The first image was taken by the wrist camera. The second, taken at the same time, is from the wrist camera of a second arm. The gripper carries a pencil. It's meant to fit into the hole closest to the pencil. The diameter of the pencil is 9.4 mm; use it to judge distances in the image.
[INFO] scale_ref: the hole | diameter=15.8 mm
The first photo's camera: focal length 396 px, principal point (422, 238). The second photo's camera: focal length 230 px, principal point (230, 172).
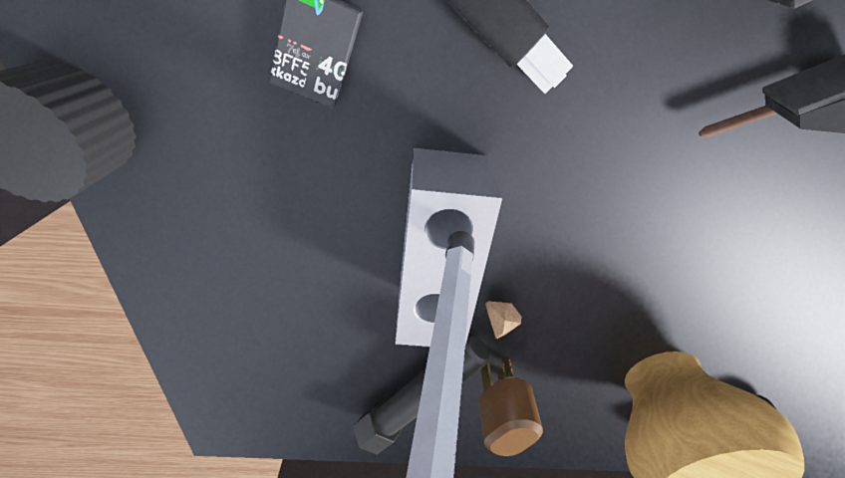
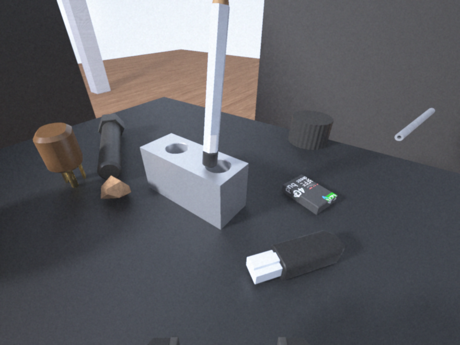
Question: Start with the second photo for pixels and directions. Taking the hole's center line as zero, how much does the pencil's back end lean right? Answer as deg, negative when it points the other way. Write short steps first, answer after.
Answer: Leading end at (209, 165)
50 mm back along its center line: (215, 78)
If it were straight, that would be at (205, 80)
The difference has a component of 9.6 px right
At about 1.97 px/mm, that's 9.6 / 1.97 = 4.9 mm
Its back end leans asin(4.9 / 50) = 6° that way, so its leading end points left
=> 6

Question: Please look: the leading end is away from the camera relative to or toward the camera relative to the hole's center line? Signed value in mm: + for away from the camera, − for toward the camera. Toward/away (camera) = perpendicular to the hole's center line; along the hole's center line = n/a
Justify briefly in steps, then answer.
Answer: The second photo: leading end at (209, 165), hole at (218, 165)
The first photo: leading end at (461, 241), hole at (448, 229)
Let g be the gap along the axis, d the offset away from the second photo's camera, and s the offset to the right in the second photo
s ≈ -5.4 mm
In the second photo it looks 0.5 mm out along the axis: 0.84 g + 0.55 d + 0.01 s = 0.5
In the first photo it looks 3.9 mm across the axis (right is positive): -0.89 d - 0.46 s = 3.9
Solving: g = 1.7 mm, d = -1.6 mm
=> -1.6

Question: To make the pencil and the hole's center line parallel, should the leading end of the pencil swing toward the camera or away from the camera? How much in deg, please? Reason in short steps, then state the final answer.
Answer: If it were straight, the pencil would be seen about 57° from end-on
It's seen about 64° from end-on
Its back end leans 64 - 57 = 7° away from the camera, so its leading end points toward the camera
=> 7° away
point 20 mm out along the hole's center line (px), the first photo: (452, 265)
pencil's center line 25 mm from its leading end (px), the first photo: (455, 288)
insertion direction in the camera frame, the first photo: [0.00, -0.56, 0.83]
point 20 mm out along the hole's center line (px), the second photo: (217, 136)
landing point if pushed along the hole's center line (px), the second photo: (209, 167)
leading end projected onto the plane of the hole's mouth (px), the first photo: (461, 238)

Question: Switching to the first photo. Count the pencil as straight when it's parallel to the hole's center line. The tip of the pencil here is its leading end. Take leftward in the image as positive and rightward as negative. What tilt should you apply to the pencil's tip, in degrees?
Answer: 9°

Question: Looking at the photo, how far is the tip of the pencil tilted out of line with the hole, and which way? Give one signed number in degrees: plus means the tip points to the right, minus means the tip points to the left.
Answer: 9°
